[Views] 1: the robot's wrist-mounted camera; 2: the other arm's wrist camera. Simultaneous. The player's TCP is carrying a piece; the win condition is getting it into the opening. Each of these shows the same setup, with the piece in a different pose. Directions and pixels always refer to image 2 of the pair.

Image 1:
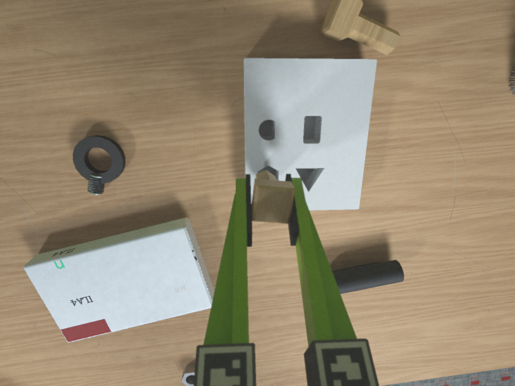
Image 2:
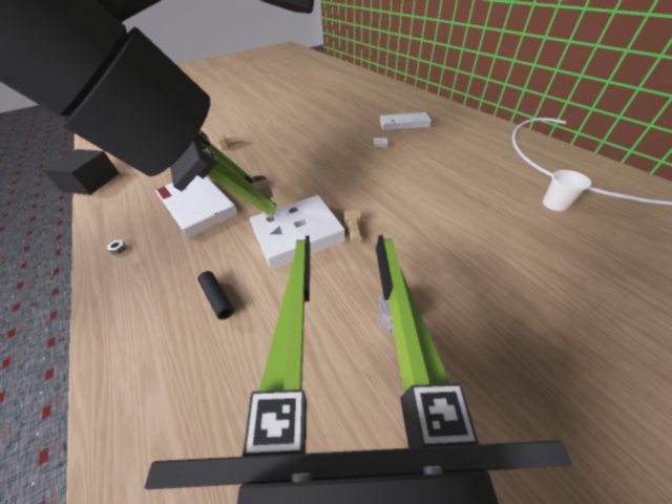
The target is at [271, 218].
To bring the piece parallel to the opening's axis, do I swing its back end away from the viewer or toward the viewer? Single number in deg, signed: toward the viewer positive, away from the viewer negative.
-1
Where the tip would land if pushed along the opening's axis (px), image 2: [270, 217]

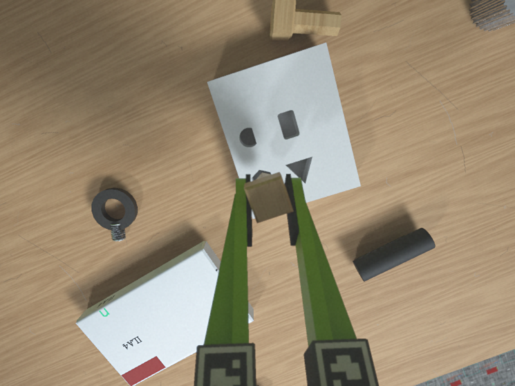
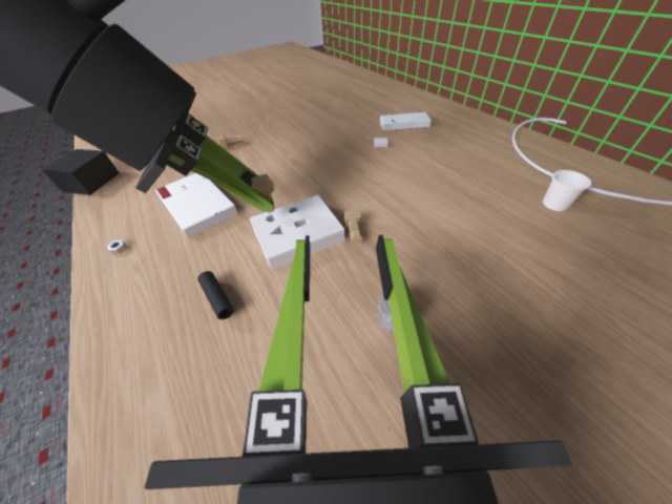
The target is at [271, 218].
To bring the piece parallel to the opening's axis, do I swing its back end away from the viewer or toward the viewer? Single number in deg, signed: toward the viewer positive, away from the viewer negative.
0
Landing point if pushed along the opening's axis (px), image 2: [272, 218]

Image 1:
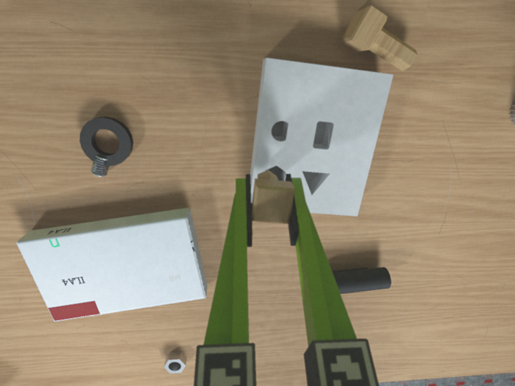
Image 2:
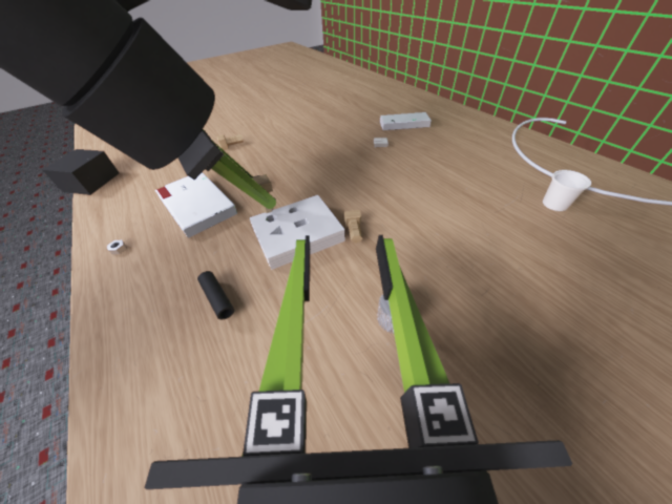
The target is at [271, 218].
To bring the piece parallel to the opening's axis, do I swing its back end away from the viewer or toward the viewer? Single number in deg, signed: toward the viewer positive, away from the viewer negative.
+2
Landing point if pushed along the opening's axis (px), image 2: [269, 215]

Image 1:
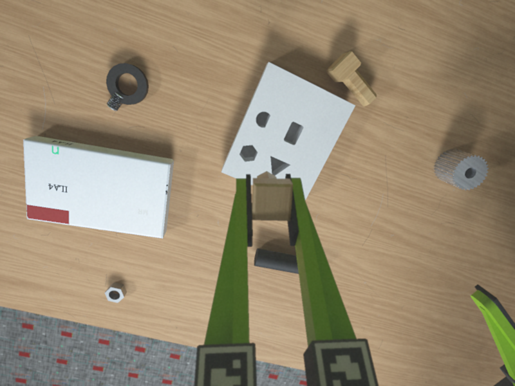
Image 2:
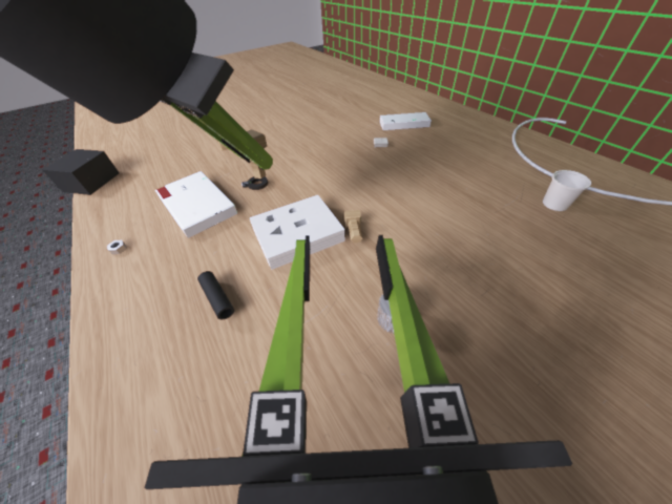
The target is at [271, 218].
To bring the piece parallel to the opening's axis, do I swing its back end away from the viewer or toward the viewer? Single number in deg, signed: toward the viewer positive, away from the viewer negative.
+1
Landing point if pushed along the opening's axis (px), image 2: [273, 223]
